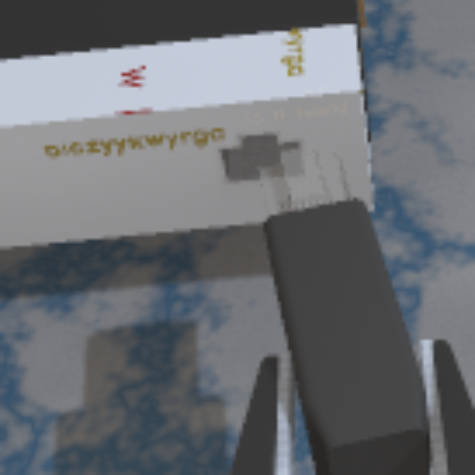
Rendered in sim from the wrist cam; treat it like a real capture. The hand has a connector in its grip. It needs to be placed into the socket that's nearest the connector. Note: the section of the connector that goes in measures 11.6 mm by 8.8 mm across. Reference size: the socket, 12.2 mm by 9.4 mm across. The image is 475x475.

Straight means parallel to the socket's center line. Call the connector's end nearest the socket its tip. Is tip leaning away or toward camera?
away

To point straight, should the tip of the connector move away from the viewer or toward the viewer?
toward

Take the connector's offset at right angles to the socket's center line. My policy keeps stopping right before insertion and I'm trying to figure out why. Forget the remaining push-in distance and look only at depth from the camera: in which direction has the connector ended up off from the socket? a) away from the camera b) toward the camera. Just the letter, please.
b

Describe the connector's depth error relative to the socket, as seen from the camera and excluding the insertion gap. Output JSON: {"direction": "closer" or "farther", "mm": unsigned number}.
{"direction": "closer", "mm": 6}

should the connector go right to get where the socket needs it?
no

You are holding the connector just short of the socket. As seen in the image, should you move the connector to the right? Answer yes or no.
No

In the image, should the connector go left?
Yes

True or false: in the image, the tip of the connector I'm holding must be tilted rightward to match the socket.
True

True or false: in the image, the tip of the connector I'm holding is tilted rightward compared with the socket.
False
